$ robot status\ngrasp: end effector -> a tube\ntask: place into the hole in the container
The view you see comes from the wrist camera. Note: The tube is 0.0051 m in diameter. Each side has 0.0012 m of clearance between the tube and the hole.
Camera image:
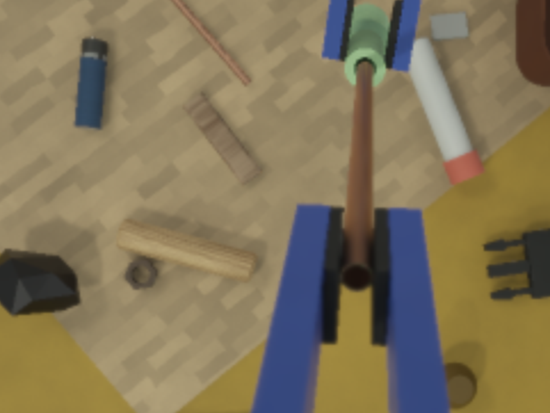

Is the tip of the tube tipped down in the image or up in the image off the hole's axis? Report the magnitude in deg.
0°
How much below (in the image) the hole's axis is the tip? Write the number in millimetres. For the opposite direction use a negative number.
-0.9
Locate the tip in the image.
(364,70)
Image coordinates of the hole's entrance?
(365,69)
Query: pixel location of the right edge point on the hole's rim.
(376,69)
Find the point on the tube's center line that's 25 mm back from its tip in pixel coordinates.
(364,91)
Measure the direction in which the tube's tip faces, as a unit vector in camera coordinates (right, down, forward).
[-0.01, -0.43, 0.90]
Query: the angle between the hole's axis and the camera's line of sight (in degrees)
13
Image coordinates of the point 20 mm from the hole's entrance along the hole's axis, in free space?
(364,85)
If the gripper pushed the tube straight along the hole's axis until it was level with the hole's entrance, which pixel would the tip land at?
(365,66)
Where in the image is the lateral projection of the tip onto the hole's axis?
(364,72)
